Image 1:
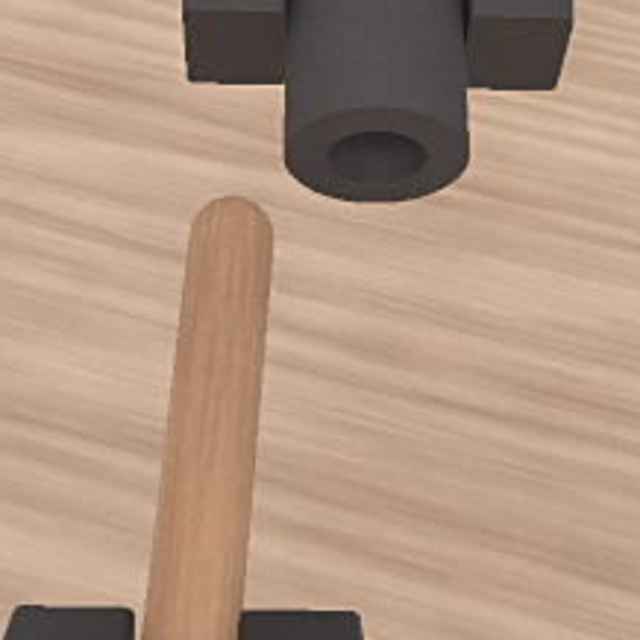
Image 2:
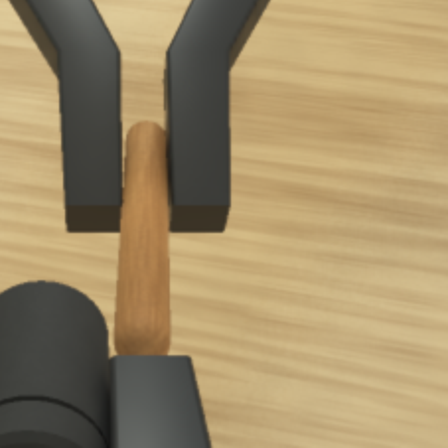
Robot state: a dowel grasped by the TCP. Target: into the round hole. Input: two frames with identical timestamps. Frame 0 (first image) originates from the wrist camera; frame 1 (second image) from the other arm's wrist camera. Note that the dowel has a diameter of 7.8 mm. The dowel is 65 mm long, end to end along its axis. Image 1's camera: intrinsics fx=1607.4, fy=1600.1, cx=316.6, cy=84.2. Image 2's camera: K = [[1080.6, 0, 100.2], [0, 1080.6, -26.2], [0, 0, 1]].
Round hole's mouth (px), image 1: (376, 157)
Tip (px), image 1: (235, 202)
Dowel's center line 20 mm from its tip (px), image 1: (214, 404)
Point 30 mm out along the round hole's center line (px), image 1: (380, 475)
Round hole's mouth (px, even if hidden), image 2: (42, 338)
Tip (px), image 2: (141, 357)
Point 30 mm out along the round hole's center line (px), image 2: (52, 218)
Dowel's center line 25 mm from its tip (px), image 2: (143, 254)
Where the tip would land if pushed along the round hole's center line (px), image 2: (142, 369)
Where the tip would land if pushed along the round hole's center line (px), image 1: (236, 180)
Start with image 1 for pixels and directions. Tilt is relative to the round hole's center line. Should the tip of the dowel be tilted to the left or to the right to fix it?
The tip should be tilted to the left.
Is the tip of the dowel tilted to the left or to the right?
The tip is tilted to the right.
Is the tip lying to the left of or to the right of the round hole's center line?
Left
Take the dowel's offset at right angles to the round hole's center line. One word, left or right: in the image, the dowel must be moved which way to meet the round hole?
right
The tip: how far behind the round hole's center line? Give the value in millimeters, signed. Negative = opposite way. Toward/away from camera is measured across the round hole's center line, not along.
4.5
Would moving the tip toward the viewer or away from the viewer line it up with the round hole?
Toward
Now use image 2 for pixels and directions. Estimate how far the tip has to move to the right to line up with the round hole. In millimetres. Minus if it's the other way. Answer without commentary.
-12.9
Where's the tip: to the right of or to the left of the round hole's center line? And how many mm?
12.9 mm right
